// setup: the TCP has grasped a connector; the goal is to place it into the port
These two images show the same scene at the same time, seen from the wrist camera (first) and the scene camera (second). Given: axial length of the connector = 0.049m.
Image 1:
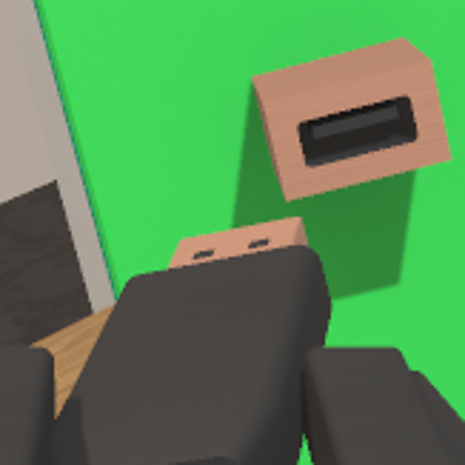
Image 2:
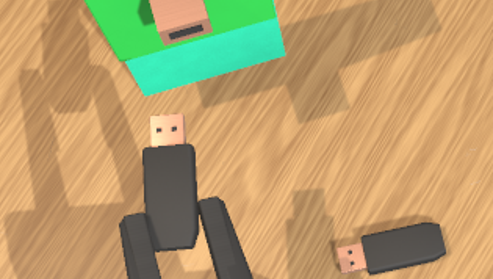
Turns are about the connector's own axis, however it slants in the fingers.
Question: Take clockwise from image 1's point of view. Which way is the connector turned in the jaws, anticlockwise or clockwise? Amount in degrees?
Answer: 15.7° anticlockwise

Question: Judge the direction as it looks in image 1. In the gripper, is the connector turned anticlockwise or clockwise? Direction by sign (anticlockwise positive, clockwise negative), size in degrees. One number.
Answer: 15.7

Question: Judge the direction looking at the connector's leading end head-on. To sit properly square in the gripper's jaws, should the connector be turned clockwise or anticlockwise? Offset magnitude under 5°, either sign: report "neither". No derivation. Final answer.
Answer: Anticlockwise

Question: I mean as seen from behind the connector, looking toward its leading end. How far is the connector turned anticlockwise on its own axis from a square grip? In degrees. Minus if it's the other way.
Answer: 15.7
